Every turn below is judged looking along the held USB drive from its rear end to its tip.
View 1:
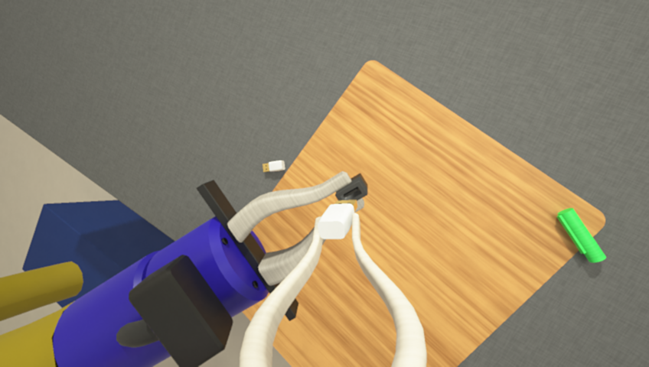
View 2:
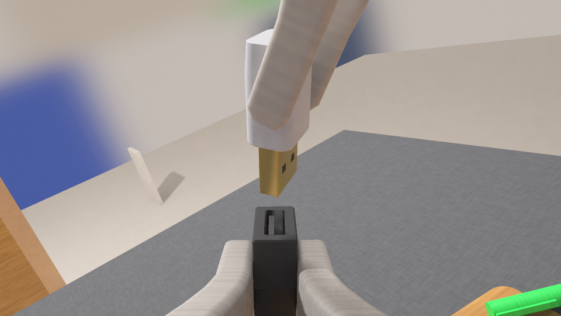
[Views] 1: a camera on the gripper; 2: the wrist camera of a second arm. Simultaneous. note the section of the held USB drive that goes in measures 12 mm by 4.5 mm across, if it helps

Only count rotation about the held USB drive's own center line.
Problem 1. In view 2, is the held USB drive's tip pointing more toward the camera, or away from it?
Away
